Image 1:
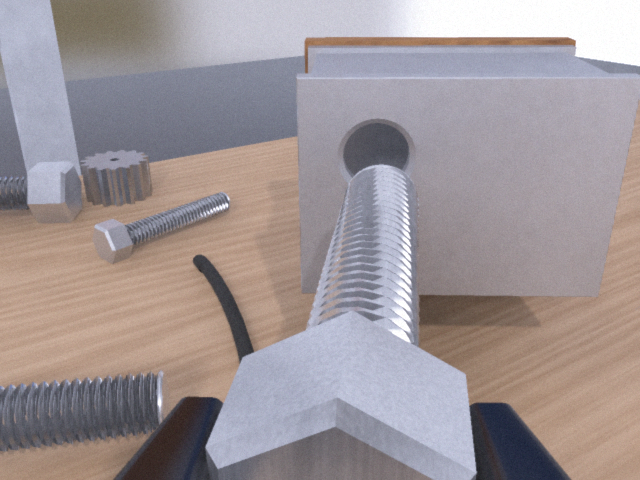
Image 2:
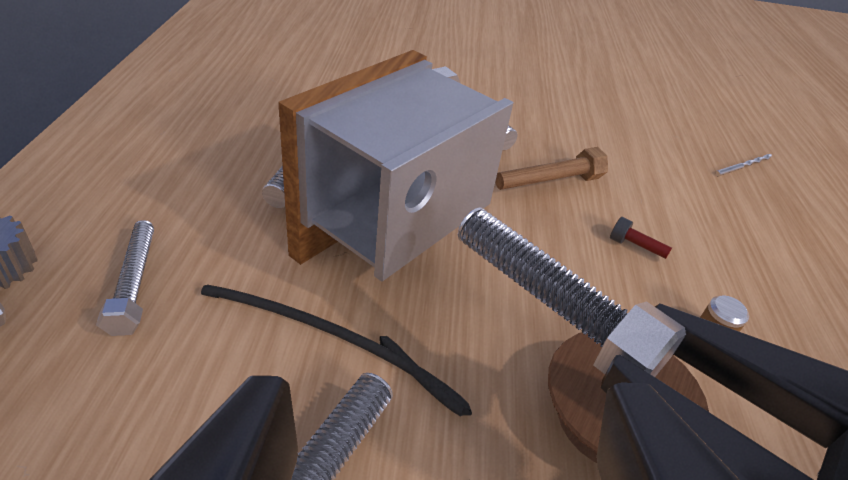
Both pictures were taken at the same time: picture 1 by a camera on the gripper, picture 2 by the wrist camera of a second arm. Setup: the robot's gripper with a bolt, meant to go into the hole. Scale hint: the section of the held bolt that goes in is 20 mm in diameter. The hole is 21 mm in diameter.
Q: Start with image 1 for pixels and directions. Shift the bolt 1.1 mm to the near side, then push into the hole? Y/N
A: No. Tilt the bolt's rear end 6° right, pivoting on its tip. Then make that move, and slide it straight in.
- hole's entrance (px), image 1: (376, 157)
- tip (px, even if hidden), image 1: (381, 198)
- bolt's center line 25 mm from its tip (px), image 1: (375, 237)
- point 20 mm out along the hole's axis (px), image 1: (379, 178)
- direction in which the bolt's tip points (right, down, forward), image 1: [0.14, -0.44, 0.89]
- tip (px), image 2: (470, 223)
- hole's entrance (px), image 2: (421, 191)
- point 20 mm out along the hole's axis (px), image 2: (451, 209)
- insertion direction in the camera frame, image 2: [-0.75, -0.49, 0.43]
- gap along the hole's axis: 32.6 mm
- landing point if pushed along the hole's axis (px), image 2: (420, 193)
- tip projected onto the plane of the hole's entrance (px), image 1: (376, 160)
